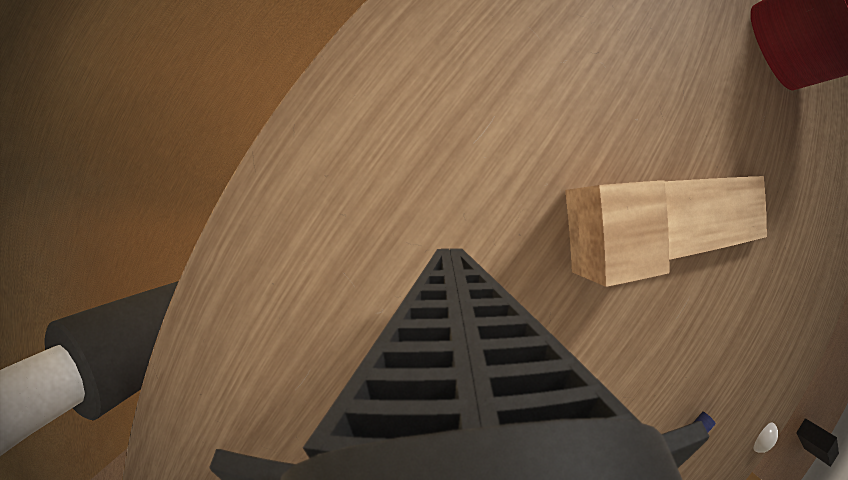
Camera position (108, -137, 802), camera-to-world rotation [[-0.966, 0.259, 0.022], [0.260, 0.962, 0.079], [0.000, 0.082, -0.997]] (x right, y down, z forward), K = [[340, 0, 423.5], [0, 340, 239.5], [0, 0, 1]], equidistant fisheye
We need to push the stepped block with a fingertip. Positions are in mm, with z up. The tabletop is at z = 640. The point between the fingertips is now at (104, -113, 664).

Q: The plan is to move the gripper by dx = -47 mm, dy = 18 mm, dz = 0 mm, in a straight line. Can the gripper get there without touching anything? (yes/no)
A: yes

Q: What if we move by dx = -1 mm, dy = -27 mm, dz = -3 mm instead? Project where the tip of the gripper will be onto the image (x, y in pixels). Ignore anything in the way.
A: (435, 202)
